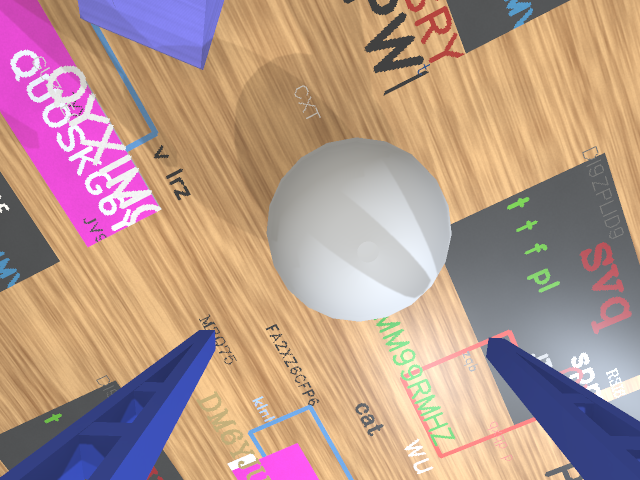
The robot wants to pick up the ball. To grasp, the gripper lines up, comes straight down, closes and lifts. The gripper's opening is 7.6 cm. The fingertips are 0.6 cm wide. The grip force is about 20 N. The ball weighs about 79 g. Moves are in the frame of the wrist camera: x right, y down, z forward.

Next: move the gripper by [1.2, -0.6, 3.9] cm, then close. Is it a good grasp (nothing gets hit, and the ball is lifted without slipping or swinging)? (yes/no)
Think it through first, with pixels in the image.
Open fingertips: [277, 295] and [471, 301]
Their height above the table: 2.6 cm
Way in: clear.
The fingers overlap it by 2.5 cm from their tips.
They only catch its edge, so the first finger pushes it aside.
Answer: no
